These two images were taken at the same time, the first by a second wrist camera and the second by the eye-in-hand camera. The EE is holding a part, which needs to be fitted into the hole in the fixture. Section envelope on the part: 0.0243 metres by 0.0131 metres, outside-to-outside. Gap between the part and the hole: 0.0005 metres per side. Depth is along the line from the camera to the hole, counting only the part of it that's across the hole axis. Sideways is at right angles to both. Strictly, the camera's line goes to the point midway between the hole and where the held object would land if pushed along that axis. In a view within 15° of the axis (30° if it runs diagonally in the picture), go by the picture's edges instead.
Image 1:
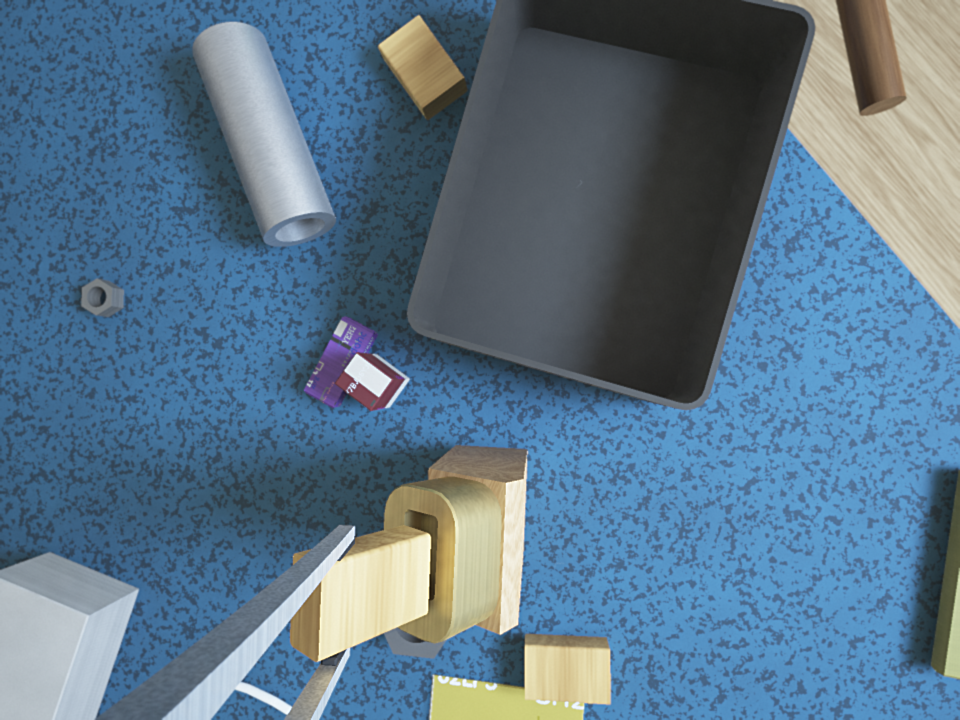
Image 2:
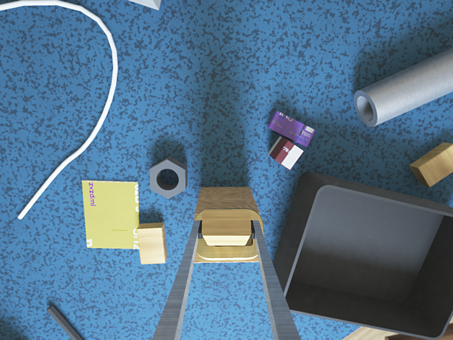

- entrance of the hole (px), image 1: [419, 554]
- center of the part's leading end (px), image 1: [414, 568]
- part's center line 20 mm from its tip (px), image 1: [360, 587]
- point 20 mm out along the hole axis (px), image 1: [369, 570]
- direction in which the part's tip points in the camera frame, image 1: [0.65, 0.02, 0.76]
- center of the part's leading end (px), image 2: [226, 234]
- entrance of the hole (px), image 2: [232, 234]
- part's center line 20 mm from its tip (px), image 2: [226, 228]
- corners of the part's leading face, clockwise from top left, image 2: [207, 224], [245, 224], [246, 245], [206, 245]
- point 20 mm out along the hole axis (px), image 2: [234, 230]
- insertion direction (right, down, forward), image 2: [-0.02, 0.34, 0.94]
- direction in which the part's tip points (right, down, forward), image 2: [0.00, 0.38, 0.92]
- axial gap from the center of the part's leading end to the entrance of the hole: 2.1 mm
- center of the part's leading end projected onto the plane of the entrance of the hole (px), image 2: [226, 234]
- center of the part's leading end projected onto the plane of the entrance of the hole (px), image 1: [418, 567]
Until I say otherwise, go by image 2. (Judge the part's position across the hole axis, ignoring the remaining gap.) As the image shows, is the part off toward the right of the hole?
No
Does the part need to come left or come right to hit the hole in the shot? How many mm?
Right, 4.0 mm
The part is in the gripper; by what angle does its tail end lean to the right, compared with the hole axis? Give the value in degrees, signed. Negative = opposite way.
-1
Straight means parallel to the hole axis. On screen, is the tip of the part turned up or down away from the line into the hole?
down
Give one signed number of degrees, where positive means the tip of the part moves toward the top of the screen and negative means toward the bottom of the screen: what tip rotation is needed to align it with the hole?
2
